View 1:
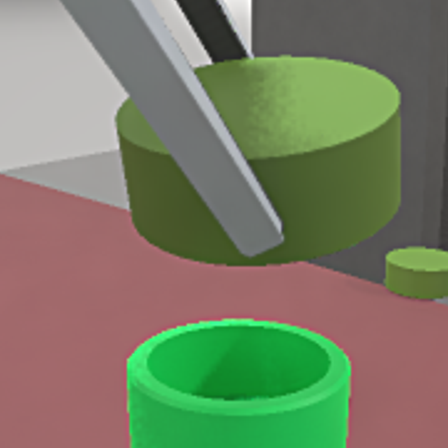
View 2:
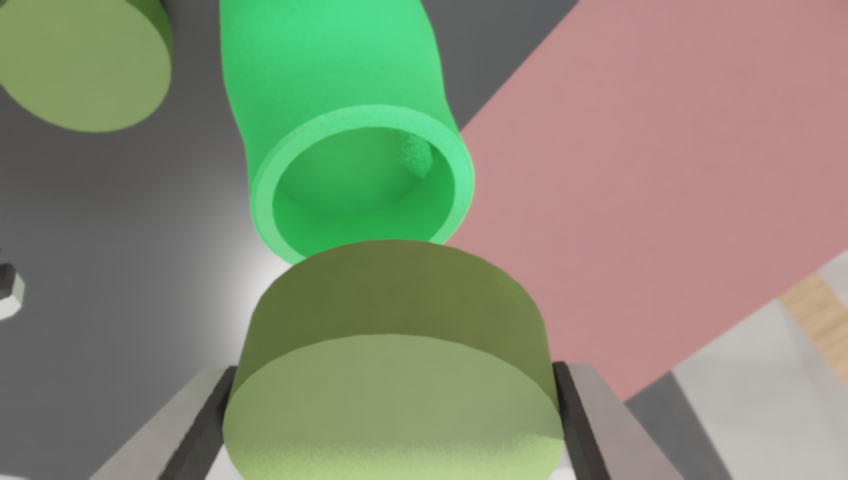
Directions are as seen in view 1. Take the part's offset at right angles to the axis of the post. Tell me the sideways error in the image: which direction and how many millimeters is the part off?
Right, 4.3 mm
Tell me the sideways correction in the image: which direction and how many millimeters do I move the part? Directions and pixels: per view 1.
Left, 4.3 mm
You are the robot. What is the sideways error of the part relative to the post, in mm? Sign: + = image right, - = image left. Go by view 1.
+4.3 mm
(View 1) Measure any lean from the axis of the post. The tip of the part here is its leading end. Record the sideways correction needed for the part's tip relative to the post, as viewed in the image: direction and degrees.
Left, 5°
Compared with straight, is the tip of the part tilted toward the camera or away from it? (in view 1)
The tip is tilted 13° away from the camera.
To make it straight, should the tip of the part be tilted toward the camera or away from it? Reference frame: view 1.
The tip should be tilted 13° toward the camera.
